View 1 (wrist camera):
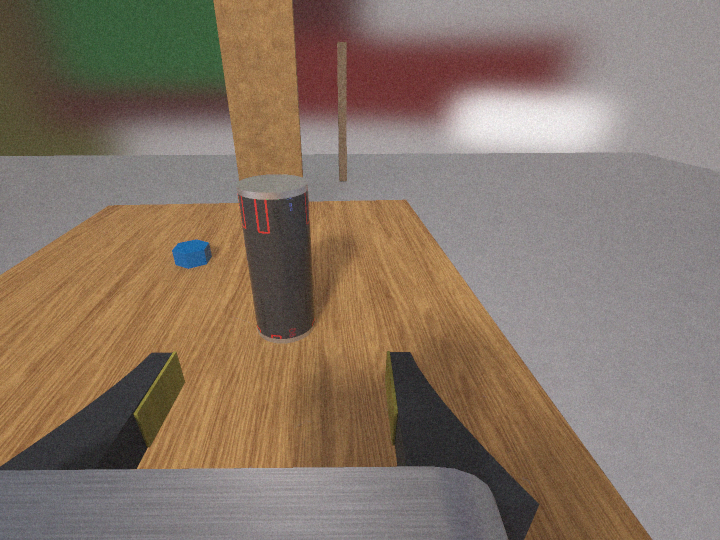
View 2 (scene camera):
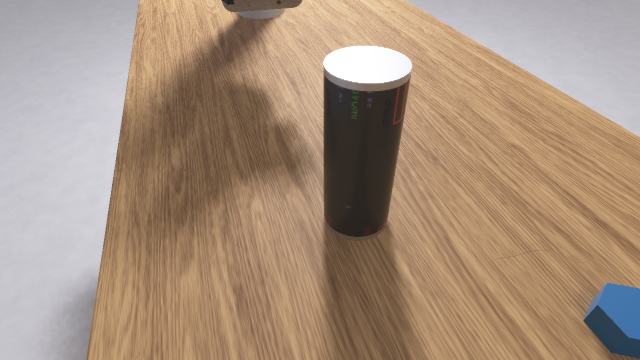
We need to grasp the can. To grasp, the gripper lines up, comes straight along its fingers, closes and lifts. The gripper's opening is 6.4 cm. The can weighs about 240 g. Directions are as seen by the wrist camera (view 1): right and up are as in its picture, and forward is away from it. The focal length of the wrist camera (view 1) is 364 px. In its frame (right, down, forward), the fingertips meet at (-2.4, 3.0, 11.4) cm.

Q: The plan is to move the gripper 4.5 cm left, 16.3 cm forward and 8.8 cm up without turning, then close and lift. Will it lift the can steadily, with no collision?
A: Yes.

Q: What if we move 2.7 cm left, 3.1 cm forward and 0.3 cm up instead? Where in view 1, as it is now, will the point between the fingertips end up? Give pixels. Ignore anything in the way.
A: (233, 339)

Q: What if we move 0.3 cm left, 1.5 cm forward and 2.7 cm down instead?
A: (283, 430)

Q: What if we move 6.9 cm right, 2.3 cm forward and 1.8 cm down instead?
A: (479, 398)

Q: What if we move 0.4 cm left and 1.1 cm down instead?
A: (273, 400)
